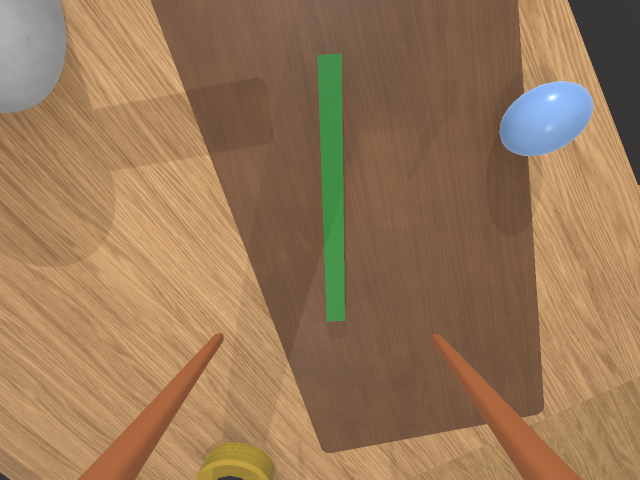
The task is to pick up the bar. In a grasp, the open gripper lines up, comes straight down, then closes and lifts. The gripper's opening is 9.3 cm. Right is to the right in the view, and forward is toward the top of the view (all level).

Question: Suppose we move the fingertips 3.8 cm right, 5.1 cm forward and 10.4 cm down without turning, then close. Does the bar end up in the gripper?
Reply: Yes

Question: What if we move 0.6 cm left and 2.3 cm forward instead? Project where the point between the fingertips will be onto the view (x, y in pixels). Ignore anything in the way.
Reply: (313, 290)

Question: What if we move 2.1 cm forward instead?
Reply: (326, 293)
